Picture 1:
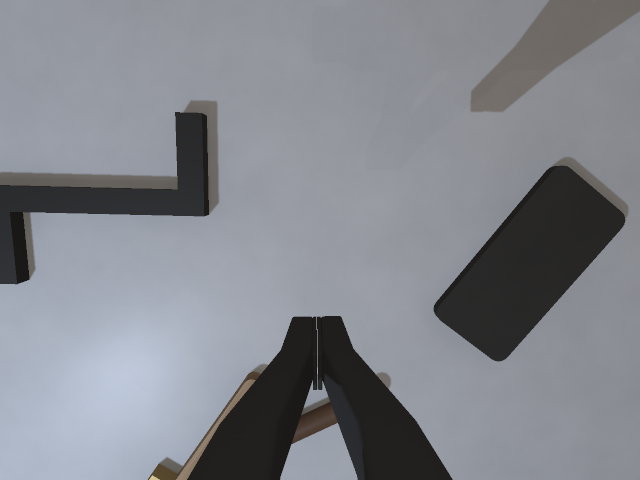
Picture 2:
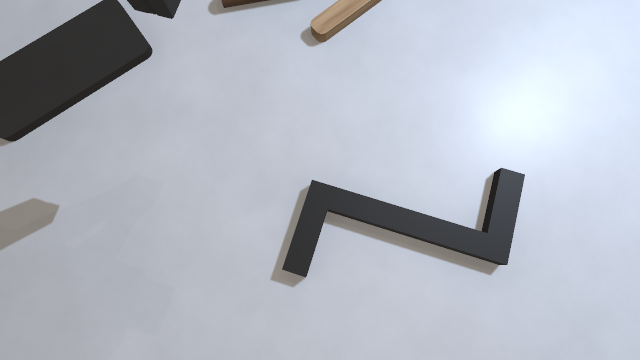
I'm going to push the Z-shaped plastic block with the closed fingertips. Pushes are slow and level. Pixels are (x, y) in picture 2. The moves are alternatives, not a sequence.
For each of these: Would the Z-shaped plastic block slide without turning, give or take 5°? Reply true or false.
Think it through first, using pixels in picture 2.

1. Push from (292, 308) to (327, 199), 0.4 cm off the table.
Center of mass: (404, 221)
Looking along the push, its line passes 6.1 cm left of the center of mass.
Pushing on the left turns it clockwise.
Answer: false

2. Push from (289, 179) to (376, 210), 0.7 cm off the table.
Center of mass: (404, 221)
Looking along the push, its line passes 0.1 cm left of the center of mass.
That leaves almost no lever to turn it.
Answer: true

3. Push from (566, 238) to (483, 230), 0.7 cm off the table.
Center of mass: (404, 221)
Looking along the push, its line passes 0.1 cm left of the center of mass.
That leaves almost no lever to turn it.
Answer: true
